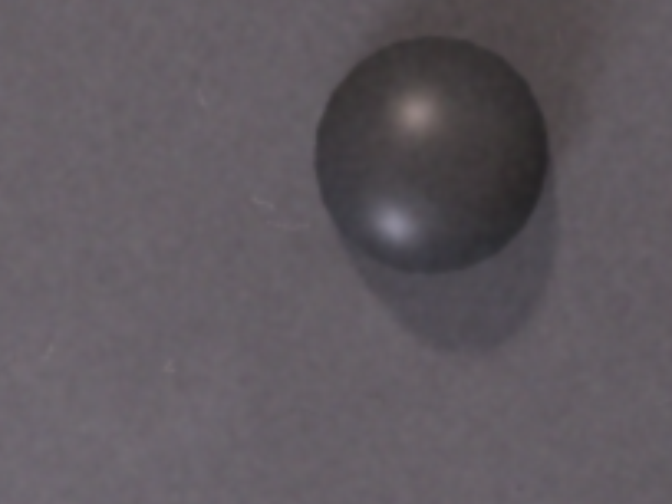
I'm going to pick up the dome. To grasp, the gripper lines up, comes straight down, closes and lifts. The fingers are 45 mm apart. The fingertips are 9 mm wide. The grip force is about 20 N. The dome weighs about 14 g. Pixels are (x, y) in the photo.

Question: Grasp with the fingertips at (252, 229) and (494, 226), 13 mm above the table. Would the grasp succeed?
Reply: No
